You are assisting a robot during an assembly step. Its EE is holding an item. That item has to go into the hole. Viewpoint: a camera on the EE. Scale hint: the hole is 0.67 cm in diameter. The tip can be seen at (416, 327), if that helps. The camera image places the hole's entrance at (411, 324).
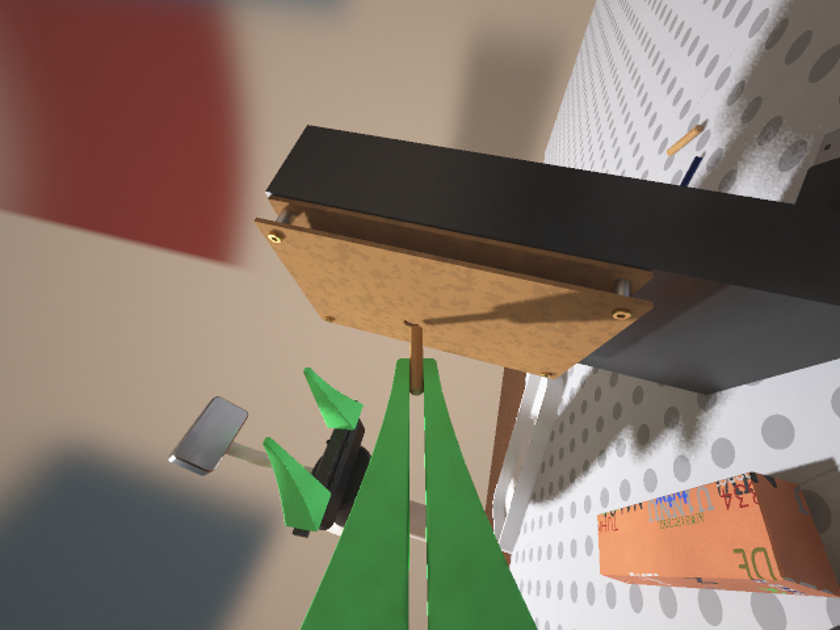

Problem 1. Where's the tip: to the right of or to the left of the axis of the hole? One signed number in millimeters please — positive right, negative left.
2
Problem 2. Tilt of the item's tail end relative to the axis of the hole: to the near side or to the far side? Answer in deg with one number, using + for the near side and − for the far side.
14.7
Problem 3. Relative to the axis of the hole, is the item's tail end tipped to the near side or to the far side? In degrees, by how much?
14.7° to the near side
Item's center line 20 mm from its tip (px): (416, 369)
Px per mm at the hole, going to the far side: 0.9
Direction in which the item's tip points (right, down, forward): [0.00, -0.80, 0.60]
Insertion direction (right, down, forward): [0.27, -0.87, 0.40]
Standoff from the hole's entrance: 2 mm
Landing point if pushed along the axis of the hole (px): (417, 323)
